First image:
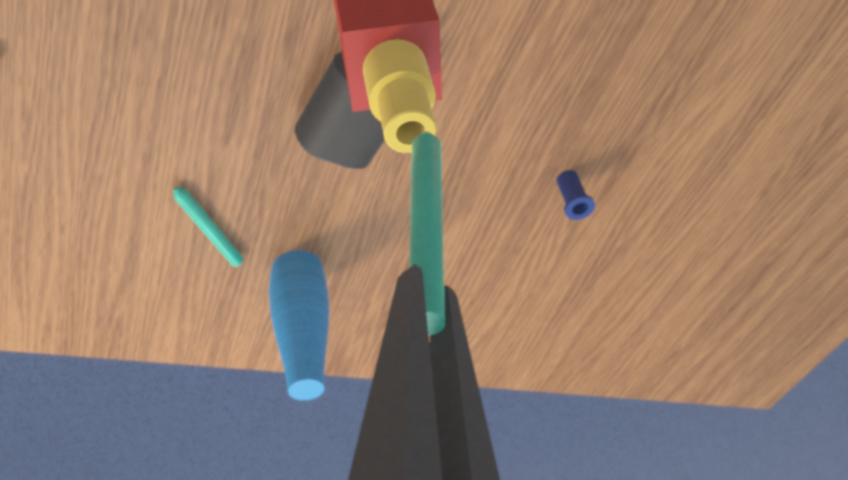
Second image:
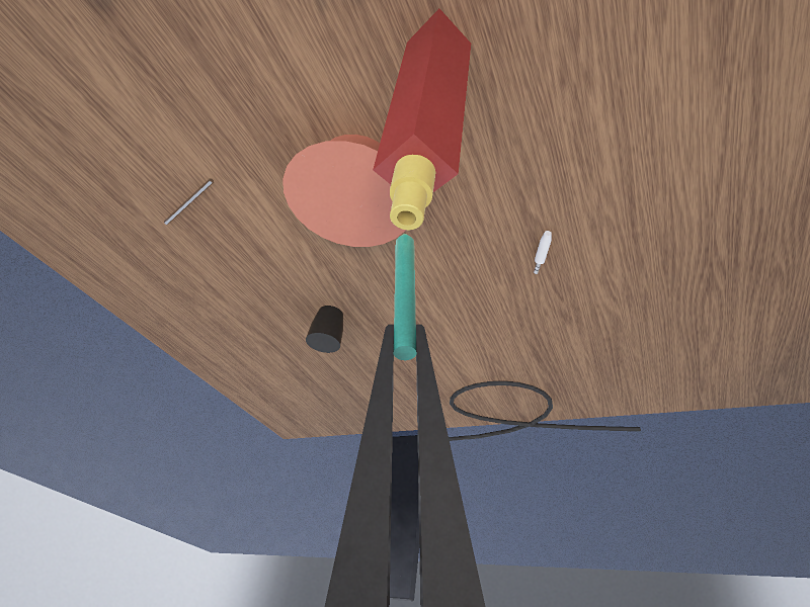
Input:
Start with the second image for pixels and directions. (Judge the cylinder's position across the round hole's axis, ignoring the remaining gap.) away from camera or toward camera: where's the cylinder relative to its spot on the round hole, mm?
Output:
away from camera, 4.2 mm
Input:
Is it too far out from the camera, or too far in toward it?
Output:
Too far out from the camera, 4.2 mm.
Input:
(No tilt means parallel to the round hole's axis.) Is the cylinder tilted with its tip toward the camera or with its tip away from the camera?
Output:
It's tilted 7.3° with its tip away from the camera.
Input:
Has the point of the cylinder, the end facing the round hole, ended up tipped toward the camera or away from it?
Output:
Away from it
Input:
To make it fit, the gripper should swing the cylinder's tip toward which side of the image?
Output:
Right
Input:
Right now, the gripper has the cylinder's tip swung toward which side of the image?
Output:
Left
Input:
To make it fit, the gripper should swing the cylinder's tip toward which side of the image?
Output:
Right
